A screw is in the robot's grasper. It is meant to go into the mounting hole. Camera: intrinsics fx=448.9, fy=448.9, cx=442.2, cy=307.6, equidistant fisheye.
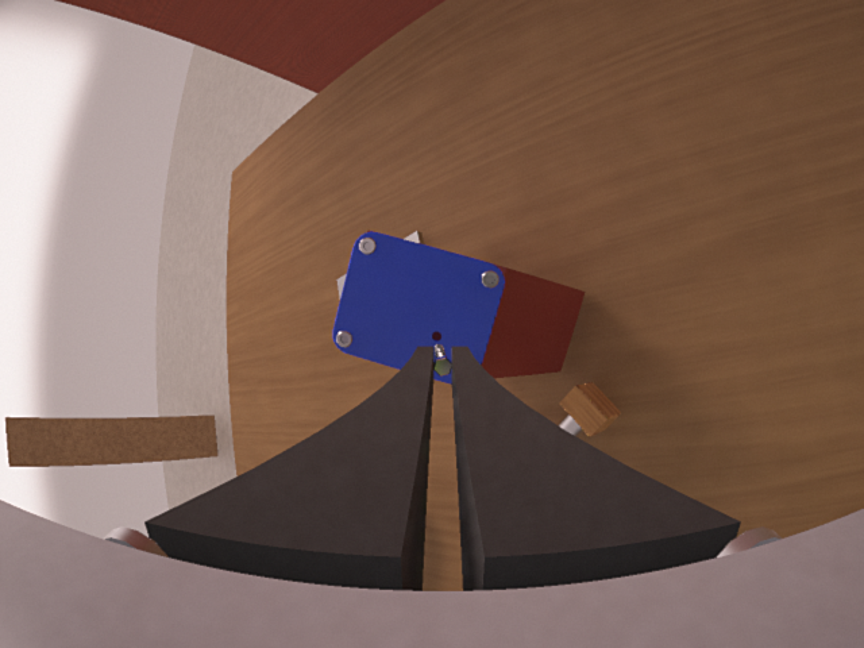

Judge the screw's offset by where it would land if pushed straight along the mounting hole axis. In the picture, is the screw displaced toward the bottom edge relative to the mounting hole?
Yes
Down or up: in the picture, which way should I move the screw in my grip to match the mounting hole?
up
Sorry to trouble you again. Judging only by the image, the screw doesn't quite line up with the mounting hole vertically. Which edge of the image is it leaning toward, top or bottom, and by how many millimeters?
Bottom, 1.0 mm
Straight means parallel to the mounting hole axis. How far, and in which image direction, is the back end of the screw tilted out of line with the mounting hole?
7° to the right
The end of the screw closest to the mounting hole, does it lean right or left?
It leans left.
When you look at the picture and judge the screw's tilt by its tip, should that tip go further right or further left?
The tip should go further right.
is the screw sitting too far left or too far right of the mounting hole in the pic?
too far right
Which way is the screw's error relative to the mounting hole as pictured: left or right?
Right
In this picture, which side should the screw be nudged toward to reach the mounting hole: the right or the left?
It should be nudged toward the left.
